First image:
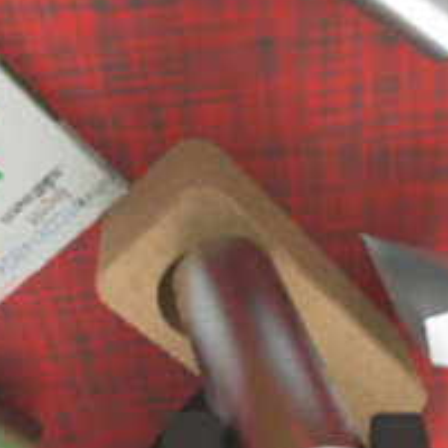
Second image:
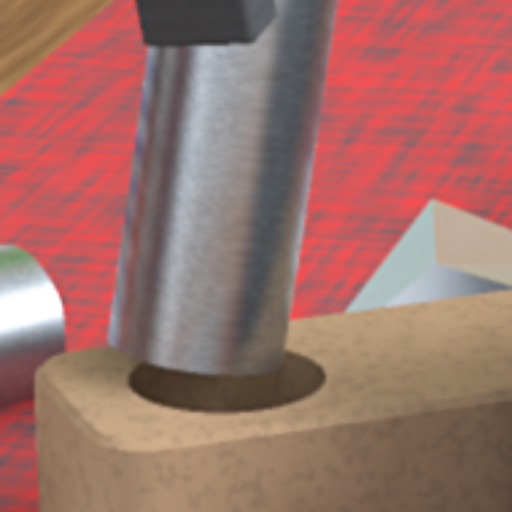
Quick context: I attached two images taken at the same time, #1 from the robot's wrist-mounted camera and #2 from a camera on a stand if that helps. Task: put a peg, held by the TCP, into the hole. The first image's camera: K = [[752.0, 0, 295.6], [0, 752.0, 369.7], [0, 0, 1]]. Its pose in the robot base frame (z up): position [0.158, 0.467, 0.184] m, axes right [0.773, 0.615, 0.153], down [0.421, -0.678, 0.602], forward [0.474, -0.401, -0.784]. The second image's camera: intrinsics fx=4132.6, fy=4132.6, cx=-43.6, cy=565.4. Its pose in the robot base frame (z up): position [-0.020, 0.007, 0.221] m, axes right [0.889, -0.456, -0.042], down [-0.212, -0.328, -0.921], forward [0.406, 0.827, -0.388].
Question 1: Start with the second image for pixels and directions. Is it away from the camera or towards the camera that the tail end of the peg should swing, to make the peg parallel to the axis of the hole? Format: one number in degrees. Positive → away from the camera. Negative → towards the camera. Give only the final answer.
-5.9

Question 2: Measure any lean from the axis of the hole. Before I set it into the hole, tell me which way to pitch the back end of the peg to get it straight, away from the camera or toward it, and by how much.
Toward the camera by 5.9°

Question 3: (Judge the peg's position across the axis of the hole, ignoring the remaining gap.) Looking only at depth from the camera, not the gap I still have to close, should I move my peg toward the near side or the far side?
Toward the near side.

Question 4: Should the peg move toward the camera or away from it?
toward

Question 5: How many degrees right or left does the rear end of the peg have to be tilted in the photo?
9.1° left.

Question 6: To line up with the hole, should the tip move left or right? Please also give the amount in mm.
right, 4 mm
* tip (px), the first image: [224, 280]
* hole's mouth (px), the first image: [213, 296]
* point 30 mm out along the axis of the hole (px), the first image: [225, 386]
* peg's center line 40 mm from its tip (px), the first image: [282, 421]
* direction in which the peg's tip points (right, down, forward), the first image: [-0.30, -0.66, 0.68]
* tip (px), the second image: [195, 350]
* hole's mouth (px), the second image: [226, 378]
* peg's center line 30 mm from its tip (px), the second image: [231, 104]
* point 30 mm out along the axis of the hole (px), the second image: [222, 135]
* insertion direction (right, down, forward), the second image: [0.04, 0.92, 0.39]
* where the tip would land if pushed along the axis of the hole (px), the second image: [195, 367]
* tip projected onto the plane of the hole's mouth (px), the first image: [224, 275]

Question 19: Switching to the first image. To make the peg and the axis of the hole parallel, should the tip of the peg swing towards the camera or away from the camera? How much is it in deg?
away, 6.9°

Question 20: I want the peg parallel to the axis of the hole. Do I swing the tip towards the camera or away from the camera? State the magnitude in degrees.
away, 6.9°
